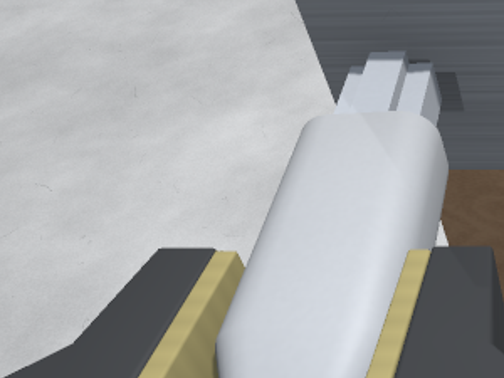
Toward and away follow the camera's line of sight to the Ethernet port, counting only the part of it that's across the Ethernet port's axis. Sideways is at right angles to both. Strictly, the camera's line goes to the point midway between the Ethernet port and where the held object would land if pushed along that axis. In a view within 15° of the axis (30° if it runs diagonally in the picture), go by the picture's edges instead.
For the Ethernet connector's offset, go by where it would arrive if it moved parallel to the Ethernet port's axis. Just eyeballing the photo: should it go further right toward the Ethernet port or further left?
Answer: It should go further right.
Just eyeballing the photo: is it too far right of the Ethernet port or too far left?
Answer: It's too far left.
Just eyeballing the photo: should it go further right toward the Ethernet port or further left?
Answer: It should go further right.
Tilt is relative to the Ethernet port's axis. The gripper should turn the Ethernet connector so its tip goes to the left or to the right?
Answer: So the tip goes to the right.
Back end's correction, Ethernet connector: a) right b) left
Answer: b
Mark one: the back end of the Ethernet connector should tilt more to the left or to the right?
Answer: left
